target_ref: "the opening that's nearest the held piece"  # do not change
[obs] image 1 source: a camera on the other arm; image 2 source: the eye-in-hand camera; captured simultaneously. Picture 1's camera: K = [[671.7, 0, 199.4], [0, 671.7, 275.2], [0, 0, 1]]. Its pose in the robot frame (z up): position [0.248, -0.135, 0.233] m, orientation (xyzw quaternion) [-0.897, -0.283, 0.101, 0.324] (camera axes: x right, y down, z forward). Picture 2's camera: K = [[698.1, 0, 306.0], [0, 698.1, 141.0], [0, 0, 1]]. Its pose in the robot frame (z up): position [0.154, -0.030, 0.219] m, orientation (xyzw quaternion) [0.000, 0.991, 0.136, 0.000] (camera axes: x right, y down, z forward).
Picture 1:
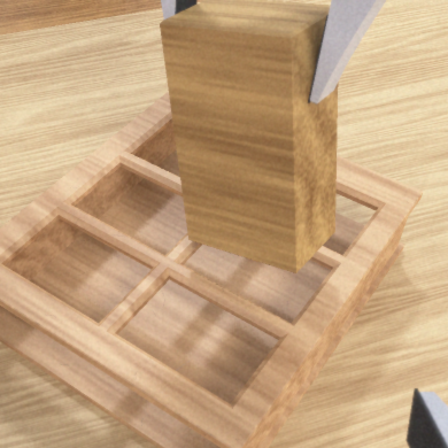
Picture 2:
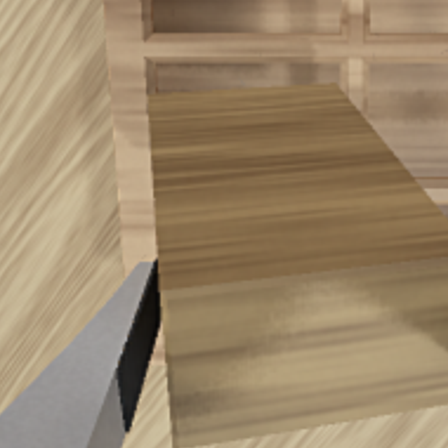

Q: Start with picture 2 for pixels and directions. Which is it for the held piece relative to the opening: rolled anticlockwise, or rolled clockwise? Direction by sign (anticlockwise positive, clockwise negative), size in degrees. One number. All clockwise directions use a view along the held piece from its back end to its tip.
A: 0
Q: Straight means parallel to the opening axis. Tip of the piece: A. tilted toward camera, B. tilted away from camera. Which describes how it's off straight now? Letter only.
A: A
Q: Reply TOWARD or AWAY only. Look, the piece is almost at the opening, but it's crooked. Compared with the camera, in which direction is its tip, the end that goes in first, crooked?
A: TOWARD
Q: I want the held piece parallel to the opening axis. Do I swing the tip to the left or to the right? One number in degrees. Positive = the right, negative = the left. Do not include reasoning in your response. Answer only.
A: 15
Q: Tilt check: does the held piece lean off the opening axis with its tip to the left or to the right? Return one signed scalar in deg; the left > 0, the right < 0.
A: 15
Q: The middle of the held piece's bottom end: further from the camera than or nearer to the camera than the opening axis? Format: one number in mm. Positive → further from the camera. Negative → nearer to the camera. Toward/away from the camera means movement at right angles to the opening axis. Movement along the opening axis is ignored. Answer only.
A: 1.2
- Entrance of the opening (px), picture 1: (257, 262)
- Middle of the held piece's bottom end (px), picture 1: (261, 237)
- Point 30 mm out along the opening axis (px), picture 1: (263, 205)
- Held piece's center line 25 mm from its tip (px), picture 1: (257, 177)
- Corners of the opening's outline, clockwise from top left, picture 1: (227, 211), (334, 263), (291, 320), (180, 260)
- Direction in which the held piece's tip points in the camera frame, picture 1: [0.10, 0.80, 0.59]
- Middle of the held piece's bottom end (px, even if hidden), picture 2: (244, 141)
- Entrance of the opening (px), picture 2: (248, 124)
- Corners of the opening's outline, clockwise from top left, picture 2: (152, 63), (341, 63), (339, 181), (159, 181)
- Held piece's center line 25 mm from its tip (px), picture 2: (261, 186)
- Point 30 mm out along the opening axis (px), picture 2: (237, 156)
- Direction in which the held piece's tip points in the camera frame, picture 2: [-0.22, -0.39, 0.89]
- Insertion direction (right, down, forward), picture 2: [0.00, -0.27, 0.96]
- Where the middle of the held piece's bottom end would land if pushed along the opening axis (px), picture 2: (248, 129)
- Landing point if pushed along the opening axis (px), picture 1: (258, 259)
